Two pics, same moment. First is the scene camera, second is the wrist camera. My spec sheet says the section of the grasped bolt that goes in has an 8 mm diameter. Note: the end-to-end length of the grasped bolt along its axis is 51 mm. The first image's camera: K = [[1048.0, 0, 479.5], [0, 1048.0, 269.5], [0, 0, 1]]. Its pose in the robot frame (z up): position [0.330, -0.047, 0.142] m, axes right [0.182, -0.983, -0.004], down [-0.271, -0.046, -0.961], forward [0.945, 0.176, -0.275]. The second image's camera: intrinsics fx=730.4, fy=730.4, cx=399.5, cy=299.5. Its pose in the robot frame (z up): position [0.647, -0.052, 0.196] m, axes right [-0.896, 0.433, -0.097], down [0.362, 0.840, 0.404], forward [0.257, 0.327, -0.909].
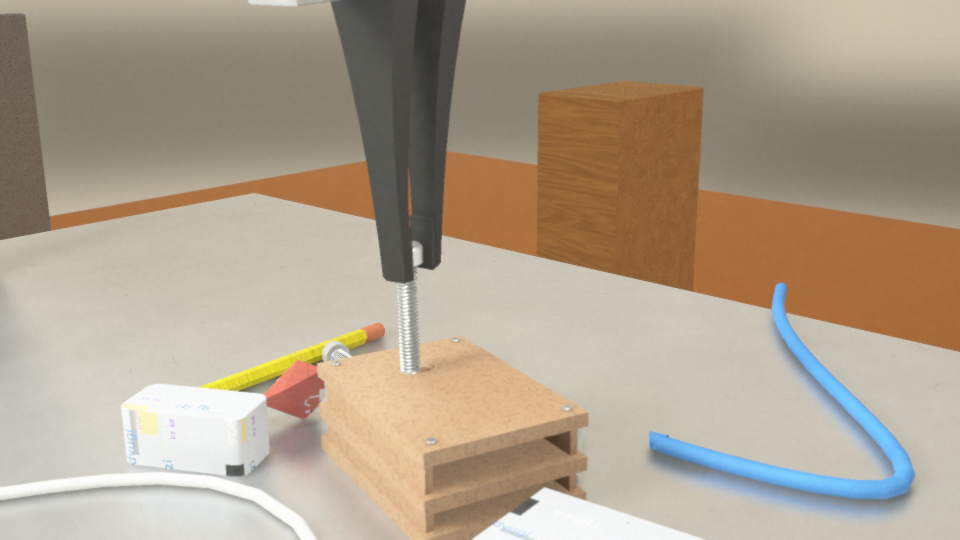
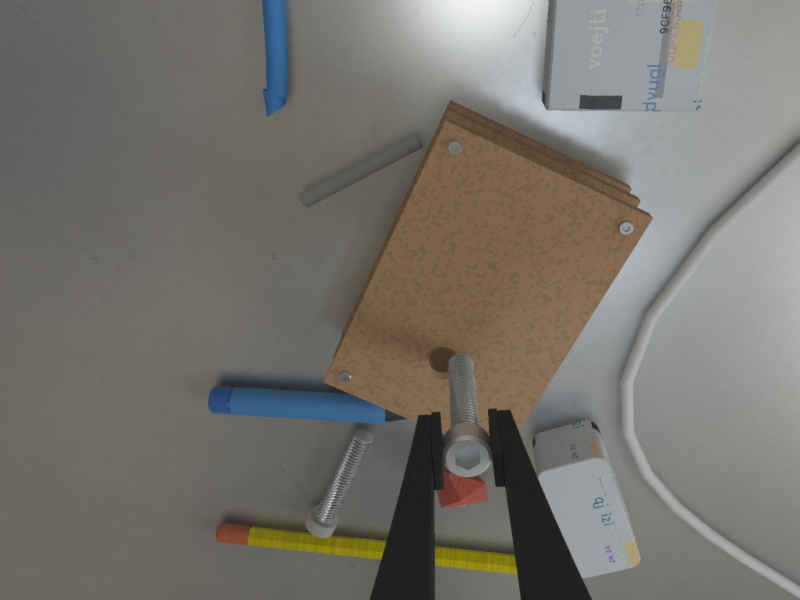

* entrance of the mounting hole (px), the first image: [419, 366]
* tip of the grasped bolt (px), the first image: [410, 370]
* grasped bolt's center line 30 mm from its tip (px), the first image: [407, 297]
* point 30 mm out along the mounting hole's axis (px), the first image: [418, 293]
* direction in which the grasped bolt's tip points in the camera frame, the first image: [0.02, 0.94, 0.33]
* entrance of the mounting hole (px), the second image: [441, 363]
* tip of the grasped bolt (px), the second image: [460, 363]
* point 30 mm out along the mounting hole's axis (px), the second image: [437, 415]
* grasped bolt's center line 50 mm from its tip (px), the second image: [467, 456]
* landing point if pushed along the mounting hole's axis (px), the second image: [460, 363]
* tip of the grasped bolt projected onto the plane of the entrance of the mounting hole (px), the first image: [410, 371]
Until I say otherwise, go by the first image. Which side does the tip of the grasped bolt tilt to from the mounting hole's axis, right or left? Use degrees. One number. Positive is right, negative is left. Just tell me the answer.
+1
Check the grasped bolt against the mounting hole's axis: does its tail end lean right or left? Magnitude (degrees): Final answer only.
left, 1°
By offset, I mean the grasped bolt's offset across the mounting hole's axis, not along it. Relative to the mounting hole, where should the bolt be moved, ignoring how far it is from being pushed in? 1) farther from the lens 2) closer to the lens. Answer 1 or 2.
1
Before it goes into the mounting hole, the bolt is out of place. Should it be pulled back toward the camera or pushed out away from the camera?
Pushed out
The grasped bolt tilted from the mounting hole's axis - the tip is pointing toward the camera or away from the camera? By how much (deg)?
away, 3°
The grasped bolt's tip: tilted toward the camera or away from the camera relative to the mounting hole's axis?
away
